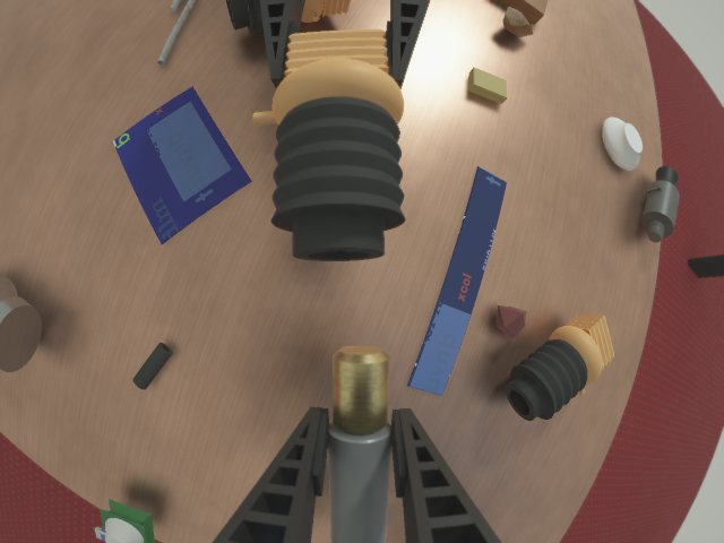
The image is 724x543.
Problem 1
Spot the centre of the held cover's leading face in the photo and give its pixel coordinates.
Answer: (338, 256)

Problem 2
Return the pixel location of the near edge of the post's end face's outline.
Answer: (362, 355)

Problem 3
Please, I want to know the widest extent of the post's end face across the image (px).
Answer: 44 px

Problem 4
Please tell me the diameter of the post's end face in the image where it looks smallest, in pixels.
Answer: 9 px

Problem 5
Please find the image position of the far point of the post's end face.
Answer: (360, 345)

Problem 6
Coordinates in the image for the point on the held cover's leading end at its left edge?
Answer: (293, 256)

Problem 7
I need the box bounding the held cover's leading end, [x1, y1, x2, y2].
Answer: [292, 248, 384, 261]

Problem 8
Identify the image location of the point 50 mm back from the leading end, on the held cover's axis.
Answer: (338, 110)

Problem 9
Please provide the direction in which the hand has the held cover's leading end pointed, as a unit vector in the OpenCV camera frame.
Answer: [0.02, 1.00, -0.09]

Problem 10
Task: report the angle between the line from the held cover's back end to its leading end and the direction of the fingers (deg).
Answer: 8°

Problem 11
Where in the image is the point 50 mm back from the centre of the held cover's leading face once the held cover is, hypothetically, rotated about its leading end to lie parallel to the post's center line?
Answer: (342, 105)

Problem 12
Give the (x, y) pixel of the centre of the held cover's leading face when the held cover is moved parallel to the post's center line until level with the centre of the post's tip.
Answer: (337, 349)

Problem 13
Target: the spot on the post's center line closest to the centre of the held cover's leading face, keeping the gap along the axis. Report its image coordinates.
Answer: (362, 256)

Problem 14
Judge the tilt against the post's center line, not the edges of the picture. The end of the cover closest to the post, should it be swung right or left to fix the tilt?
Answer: It should be swung left.

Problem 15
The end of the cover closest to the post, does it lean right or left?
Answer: It leans right.

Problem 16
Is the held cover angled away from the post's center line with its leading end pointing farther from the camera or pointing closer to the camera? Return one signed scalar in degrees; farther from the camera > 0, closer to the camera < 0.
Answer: -4

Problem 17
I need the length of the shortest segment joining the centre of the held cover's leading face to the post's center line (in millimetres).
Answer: 7.2 mm
